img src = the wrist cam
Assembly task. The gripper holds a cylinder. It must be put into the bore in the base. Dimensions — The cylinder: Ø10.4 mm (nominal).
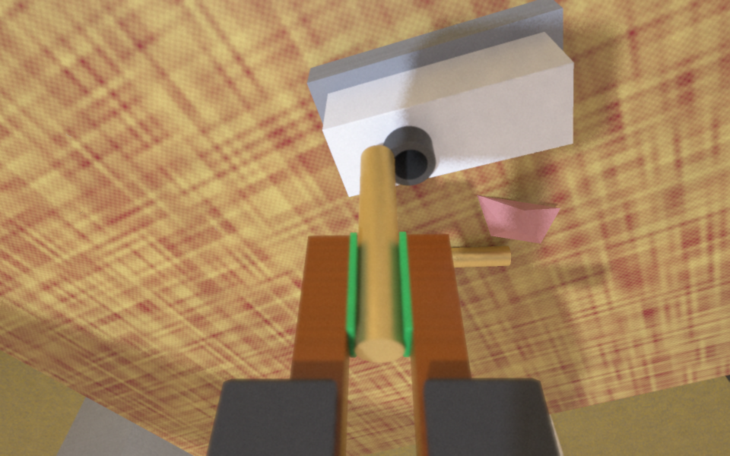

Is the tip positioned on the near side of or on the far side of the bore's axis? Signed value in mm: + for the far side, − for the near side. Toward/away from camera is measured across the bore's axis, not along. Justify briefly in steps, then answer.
Tip at (377, 158), bore at (409, 165)
Gap along the axis ≈ 0.7 mm
Pushed straight in, it lands at (377, 157)
Its miss has a component of 10.9 px to the near side
Scale that way ≈ 2.72 px/mm
Offset = 10.9 / 2.72 = 4.0 mm
Answer: -4.0

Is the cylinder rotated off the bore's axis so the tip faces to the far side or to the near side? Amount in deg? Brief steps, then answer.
If it were straight, the cylinder would be seen about 32° from end-on
It's seen about 38° from end-on
Its back end leans 38 - 32 = 6° to the far side, so its tip points to the near side
Answer: near side, 6°

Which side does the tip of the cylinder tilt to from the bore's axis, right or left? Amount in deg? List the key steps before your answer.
Tip at (377, 158)
50 mm back along its center line: (378, 293)
If it were straight, that would be at (381, 277)
The difference has a component of 4.9 px left
At about 4.36 px/mm, that's 4.9 / 4.36 = 1.1 mm
Its back end leans asin(1.1 / 50) = 1° that way, so its tip points right
Answer: right, 1°

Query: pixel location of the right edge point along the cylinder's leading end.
(393, 157)

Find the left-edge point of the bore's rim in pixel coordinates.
(392, 166)

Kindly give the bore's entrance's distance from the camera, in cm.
14.3 cm

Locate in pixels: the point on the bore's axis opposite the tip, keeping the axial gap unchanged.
(410, 166)
